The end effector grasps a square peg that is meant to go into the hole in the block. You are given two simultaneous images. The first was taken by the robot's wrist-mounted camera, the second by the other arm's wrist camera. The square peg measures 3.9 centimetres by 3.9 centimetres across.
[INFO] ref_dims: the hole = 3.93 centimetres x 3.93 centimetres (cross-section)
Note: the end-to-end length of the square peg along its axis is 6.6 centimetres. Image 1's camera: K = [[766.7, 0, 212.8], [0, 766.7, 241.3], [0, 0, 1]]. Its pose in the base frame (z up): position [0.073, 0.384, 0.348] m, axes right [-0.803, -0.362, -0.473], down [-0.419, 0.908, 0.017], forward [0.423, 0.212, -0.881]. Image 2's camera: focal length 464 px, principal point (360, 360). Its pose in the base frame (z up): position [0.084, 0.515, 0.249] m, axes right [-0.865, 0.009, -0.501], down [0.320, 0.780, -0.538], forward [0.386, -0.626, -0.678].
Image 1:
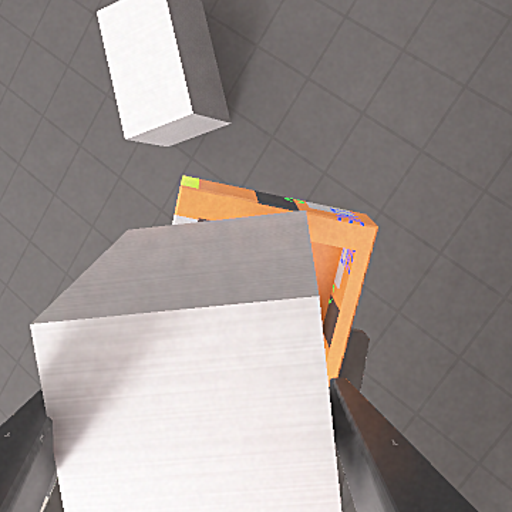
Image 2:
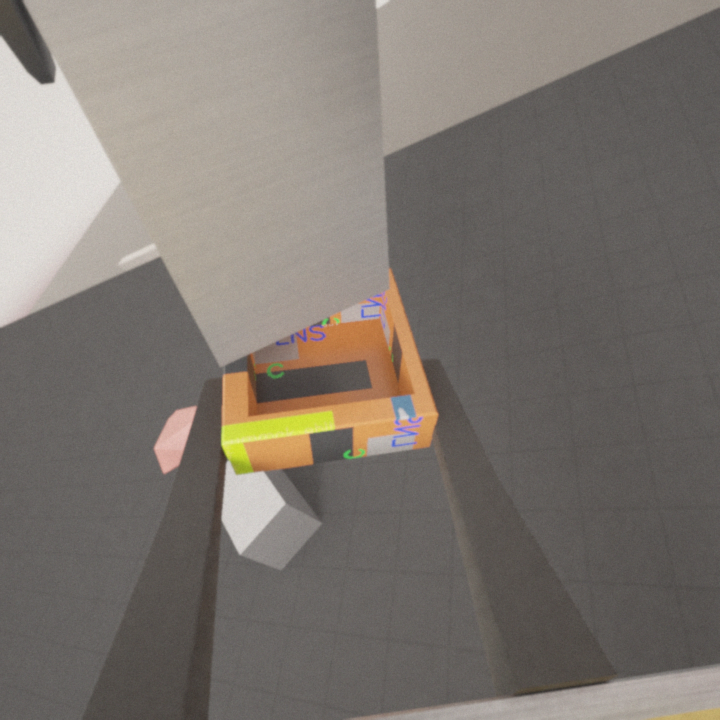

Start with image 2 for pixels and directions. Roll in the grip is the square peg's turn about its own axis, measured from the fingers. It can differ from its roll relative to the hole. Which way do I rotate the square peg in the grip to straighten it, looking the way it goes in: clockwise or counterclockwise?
clockwise

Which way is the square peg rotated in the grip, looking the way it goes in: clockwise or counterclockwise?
counterclockwise

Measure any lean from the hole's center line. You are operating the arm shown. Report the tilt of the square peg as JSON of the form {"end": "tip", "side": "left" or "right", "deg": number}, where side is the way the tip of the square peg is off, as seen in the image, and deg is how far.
{"end": "tip", "side": "right", "deg": 6}

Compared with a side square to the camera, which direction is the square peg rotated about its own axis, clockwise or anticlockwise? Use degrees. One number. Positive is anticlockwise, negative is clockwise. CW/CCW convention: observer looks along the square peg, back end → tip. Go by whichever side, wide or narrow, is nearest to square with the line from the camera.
11

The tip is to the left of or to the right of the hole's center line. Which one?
Left

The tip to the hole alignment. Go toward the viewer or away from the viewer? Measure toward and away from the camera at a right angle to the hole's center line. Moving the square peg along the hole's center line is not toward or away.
Toward

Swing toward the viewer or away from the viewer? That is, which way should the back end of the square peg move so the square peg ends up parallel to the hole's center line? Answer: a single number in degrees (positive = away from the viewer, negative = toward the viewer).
0

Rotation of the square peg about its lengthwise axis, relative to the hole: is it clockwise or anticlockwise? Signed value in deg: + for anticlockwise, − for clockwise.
20

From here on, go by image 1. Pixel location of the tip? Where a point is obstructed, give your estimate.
(226, 306)

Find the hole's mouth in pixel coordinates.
(259, 309)

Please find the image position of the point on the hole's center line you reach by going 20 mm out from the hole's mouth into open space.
(265, 337)

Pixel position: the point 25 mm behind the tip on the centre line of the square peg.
(217, 344)

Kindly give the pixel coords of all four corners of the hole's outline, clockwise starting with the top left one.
(198, 217), (355, 250), (317, 396), (166, 366)

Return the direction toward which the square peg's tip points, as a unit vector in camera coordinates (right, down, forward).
[0.09, -0.21, 0.97]

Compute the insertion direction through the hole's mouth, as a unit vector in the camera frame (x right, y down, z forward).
[0.00, -0.23, 0.97]

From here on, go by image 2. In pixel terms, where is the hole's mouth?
(323, 342)

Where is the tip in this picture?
(273, 273)

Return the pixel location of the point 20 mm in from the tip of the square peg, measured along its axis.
(249, 196)

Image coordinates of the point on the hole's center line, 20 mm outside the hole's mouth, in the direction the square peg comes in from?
(318, 284)

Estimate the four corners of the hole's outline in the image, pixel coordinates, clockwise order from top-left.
(245, 298), (382, 284), (415, 394), (248, 416)

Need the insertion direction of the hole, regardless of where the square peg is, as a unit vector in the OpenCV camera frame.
[-0.01, 0.63, 0.78]

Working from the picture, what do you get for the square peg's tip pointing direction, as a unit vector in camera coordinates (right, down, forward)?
[0.08, 0.61, 0.79]

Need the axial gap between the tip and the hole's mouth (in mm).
20

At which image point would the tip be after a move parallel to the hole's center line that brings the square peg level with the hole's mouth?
(283, 331)

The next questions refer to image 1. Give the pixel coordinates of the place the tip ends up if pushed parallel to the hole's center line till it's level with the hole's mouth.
(225, 281)

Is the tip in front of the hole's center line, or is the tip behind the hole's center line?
In front
